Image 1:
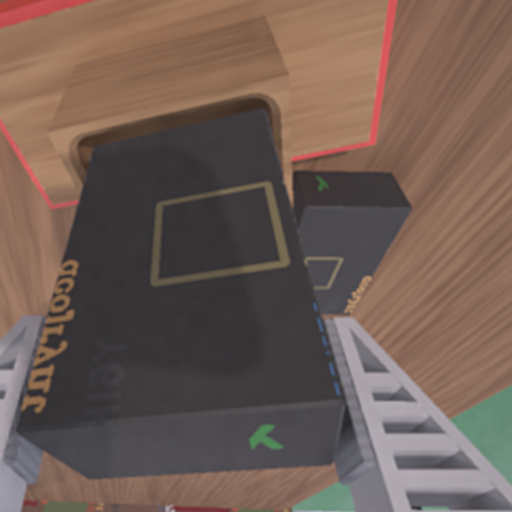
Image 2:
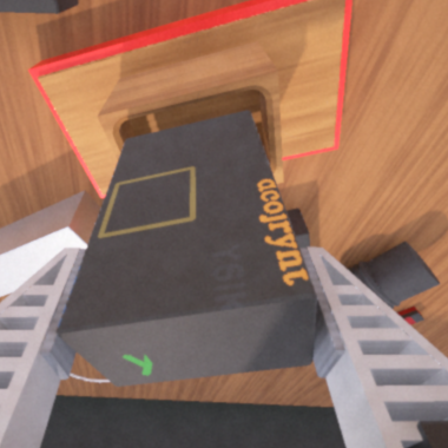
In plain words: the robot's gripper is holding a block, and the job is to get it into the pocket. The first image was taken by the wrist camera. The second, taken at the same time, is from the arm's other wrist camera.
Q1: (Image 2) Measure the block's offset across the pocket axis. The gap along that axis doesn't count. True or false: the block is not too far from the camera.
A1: False

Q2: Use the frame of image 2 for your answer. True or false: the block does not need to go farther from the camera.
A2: True

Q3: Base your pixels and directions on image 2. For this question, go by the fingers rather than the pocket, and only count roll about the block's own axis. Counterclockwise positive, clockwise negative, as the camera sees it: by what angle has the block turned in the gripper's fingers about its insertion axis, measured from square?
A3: 14°

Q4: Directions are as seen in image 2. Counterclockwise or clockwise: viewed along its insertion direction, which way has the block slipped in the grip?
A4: It has slipped counterclockwise in the grip.

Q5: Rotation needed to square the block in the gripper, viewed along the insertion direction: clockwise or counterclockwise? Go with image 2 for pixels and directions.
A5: Clockwise

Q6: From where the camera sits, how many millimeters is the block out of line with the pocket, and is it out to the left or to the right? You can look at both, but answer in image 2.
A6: 1.5 mm, to the left

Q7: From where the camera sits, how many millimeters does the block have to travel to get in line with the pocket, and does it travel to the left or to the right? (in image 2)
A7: 1.5 mm, to the right

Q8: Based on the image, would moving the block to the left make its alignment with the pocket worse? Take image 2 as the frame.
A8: Yes
